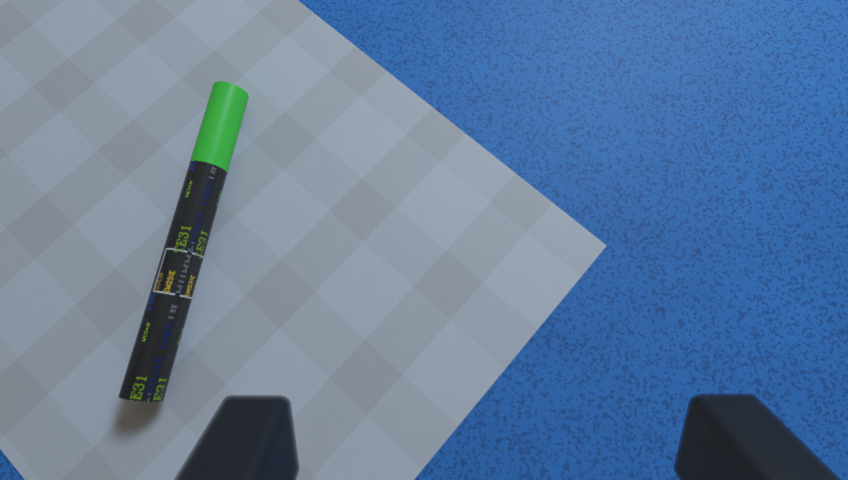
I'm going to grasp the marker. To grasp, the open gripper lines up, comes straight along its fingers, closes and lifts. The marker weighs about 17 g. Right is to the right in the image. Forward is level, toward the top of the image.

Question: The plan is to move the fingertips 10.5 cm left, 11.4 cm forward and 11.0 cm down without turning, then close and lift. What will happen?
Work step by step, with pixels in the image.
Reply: Open fingertips: [154, 136] and [293, 135]
Their height above the table: 0.7 cm
Way in: clear.
The fingers overlap it by 1.7 cm from their tips.
Width at the pads: 1.7 cm
Once gripped, the pads press on it head-on.
Weight: about 17 g
Center of mass: [190, 230]
The pads can hold that.
Answer: It's held firmly, and lifts cleanly.

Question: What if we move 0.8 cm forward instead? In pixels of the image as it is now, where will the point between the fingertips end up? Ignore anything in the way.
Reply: [485, 385]

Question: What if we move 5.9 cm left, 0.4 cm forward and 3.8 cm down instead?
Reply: [234, 395]
